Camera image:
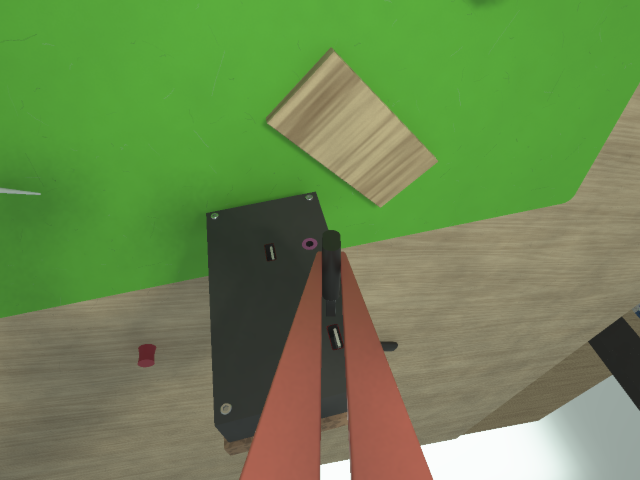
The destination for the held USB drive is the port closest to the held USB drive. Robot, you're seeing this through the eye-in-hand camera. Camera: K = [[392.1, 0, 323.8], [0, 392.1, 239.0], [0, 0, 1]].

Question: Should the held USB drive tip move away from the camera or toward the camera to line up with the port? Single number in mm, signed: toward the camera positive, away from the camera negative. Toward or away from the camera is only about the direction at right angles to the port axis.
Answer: 11.4
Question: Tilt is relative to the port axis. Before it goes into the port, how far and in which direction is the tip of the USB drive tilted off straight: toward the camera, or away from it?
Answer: 11° toward the camera
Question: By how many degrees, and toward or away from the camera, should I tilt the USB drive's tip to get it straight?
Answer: 11 degrees, away from the camera.
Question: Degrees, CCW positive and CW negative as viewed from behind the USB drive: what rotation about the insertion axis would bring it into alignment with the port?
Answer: 13°
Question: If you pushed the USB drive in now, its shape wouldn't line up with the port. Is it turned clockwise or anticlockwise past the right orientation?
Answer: It's turned clockwise past it.
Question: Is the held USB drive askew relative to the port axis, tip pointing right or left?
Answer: left
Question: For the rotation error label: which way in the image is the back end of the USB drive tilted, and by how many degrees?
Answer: Right, 4°
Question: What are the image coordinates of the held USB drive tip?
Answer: x=330, y=307
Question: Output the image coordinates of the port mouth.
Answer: x=335, y=336
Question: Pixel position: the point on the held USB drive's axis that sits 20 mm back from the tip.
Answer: x=330, y=277
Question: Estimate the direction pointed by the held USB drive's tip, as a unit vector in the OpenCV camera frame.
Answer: [0.00, 0.79, 0.61]
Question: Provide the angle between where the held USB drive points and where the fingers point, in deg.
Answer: 90
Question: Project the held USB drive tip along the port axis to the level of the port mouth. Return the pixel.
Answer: x=331, y=316
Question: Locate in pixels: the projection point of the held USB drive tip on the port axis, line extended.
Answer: x=334, y=328
